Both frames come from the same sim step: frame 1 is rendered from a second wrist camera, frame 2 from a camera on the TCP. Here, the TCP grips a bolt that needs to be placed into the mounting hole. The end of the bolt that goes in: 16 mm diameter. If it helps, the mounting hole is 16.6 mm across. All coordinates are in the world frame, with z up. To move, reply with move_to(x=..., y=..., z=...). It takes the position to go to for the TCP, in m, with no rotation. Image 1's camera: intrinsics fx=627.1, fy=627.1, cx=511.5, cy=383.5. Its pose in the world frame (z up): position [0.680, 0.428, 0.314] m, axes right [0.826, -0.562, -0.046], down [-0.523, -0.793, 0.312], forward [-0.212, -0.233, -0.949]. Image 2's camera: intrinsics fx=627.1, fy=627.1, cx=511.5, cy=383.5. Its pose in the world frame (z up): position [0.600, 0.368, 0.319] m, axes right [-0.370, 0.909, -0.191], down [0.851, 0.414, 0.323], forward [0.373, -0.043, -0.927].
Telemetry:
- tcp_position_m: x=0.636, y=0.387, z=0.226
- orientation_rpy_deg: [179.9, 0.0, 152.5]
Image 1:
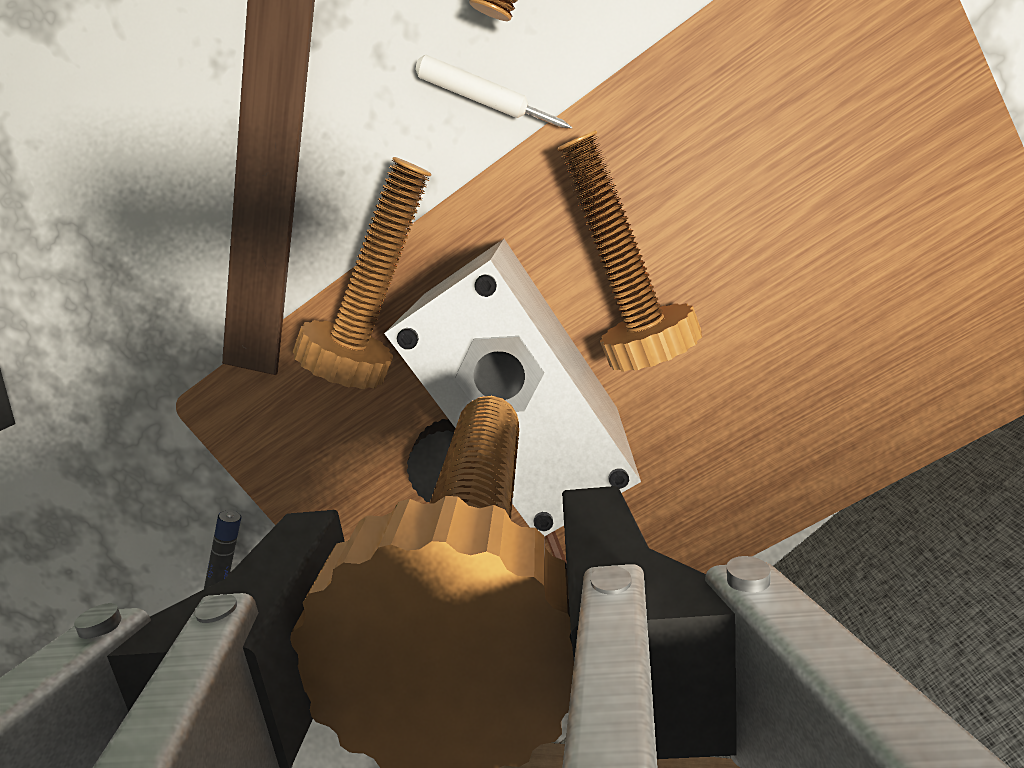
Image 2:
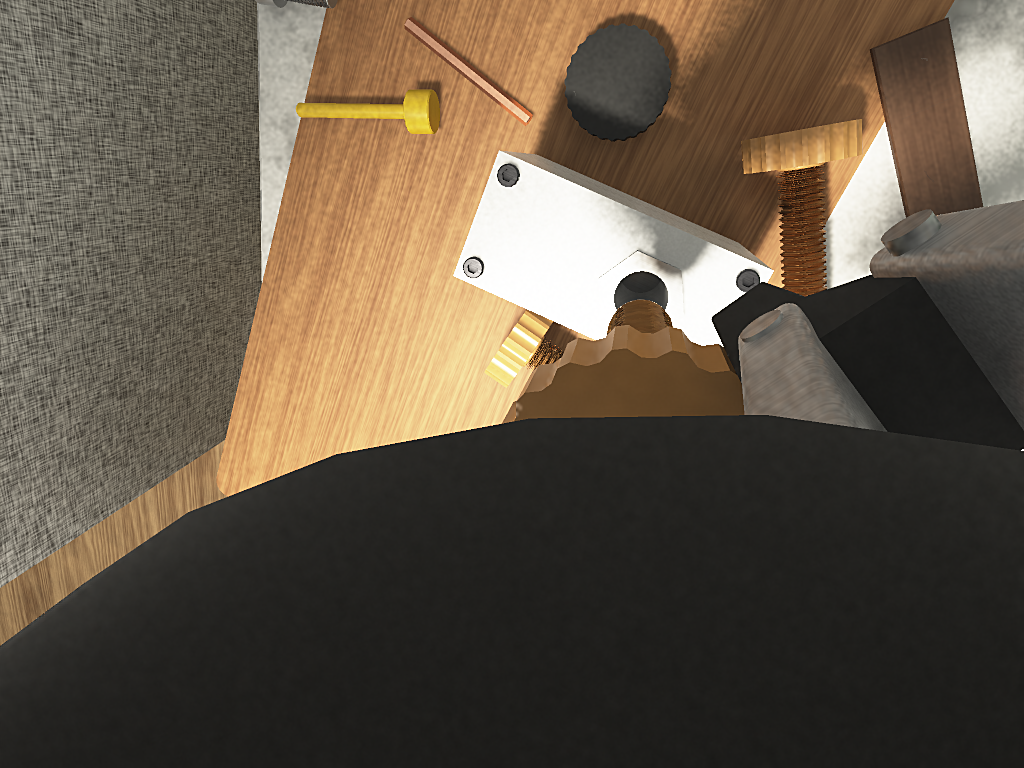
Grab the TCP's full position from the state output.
x=0.636, y=0.387, z=0.226
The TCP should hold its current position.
move_to(x=0.636, y=0.387, z=0.226)
